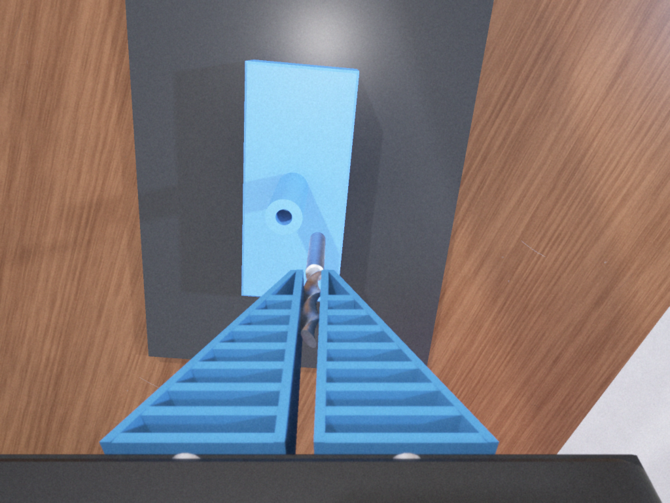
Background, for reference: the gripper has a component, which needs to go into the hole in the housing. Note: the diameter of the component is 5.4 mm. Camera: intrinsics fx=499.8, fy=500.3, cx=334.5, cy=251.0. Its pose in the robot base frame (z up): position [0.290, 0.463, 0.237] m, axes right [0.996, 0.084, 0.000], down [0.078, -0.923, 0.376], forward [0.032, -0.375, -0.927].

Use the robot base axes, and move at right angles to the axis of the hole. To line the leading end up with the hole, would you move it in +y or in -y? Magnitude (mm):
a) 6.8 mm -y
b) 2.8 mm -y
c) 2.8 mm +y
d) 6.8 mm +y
d
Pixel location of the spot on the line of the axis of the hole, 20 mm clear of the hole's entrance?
(277, 238)
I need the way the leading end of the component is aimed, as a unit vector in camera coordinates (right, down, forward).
[0.00, -0.38, 0.93]
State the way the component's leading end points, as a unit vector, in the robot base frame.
[0.00, 0.00, -1.00]
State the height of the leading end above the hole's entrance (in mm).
0.2
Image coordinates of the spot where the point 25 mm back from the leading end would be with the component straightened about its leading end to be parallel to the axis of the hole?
(315, 268)
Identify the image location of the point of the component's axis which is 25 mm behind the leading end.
(315, 268)
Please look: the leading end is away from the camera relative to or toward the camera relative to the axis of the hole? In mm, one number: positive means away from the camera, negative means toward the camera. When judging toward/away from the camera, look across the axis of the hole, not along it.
5.3
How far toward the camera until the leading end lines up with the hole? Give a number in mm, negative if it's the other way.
5.3
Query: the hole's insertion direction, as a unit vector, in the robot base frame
[0.00, 0.00, -1.00]
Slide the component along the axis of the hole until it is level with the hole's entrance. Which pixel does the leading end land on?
(317, 238)
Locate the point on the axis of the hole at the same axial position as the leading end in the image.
(283, 217)
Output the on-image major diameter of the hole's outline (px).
17
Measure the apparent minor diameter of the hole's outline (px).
16
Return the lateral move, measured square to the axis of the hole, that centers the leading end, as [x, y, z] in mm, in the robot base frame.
[-12.0, 6.8, 0.0]
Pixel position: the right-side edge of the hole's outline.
(292, 218)
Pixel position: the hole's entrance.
(283, 217)
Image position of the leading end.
(317, 238)
